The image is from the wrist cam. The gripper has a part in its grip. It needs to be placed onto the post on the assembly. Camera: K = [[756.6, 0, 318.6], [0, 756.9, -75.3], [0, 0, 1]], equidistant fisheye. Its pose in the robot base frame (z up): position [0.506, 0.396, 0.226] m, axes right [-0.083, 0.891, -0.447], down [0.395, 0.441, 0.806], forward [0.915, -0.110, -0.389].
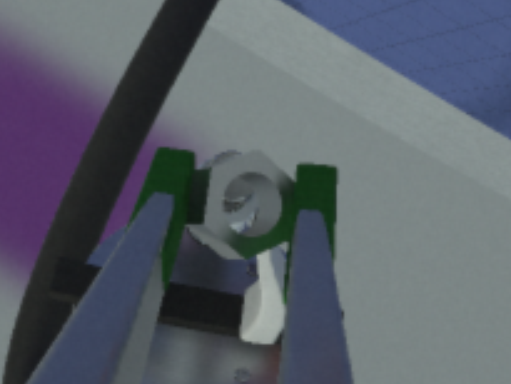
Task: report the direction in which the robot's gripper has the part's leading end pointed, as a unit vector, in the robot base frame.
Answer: [0.89, -0.40, 0.21]

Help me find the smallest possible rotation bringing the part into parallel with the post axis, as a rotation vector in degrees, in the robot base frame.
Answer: [-3, 5, 21]
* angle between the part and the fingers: 53°

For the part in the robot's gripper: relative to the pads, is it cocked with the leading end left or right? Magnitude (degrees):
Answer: left, 30°
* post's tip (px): (233, 175)

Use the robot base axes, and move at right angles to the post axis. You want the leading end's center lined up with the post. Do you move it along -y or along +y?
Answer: -y

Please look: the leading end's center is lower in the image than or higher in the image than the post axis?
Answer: lower

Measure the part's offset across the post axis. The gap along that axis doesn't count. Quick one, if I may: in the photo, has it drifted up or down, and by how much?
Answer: Down, 8.6 mm

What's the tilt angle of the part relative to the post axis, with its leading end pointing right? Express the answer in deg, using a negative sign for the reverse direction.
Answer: -21

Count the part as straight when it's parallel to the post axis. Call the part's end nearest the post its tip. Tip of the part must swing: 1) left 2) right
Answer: 2
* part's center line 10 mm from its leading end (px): (252, 204)
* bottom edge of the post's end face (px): (232, 200)
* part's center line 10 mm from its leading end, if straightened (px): (234, 199)
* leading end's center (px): (230, 205)

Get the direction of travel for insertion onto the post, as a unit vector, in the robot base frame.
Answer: [0.99, -0.04, 0.14]
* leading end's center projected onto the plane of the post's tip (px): (226, 212)

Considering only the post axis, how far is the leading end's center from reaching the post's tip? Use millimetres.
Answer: Unclear when looking along the axis: roughly 1 to 19 mm. A look from the side would help.

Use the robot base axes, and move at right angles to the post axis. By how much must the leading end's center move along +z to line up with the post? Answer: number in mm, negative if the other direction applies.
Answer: -8.2
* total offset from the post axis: 8.7 mm
